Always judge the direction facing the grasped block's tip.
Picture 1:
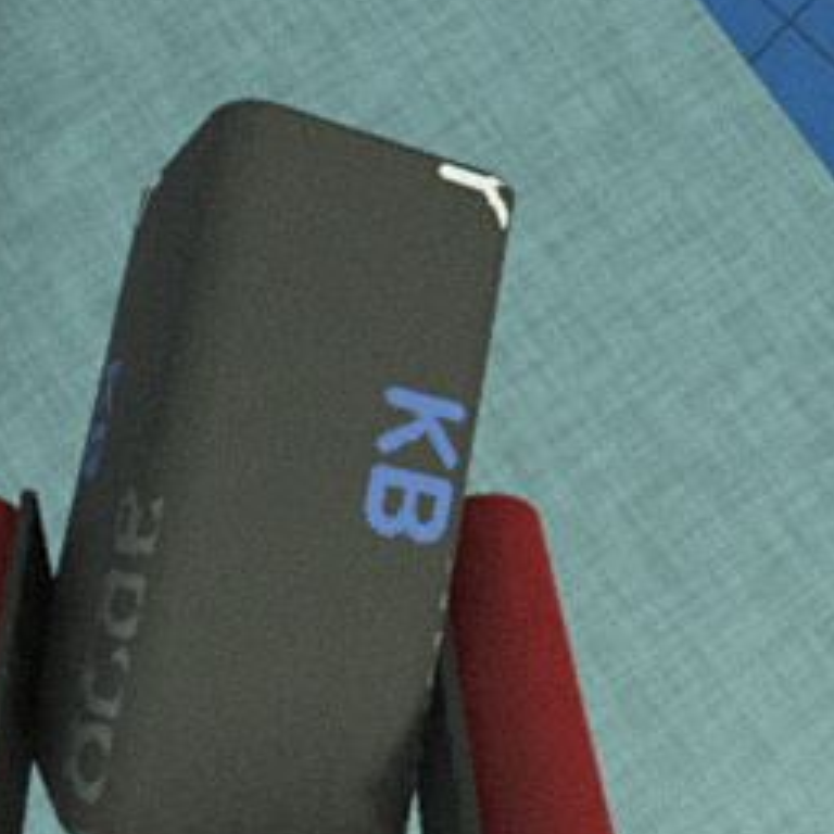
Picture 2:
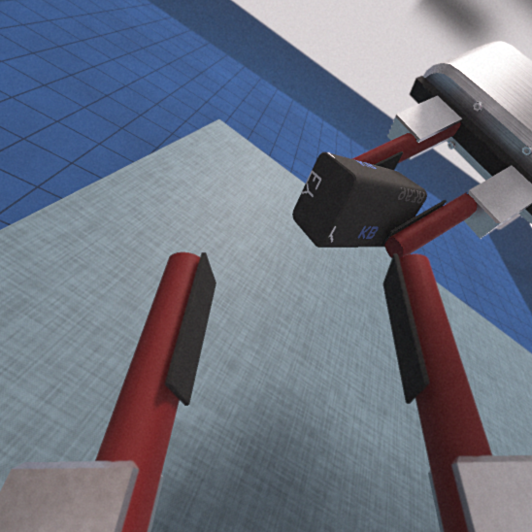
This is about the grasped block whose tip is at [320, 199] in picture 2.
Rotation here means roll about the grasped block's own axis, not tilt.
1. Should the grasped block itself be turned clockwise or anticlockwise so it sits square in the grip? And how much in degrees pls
clockwise, 17°
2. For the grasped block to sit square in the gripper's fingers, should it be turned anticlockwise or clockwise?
clockwise
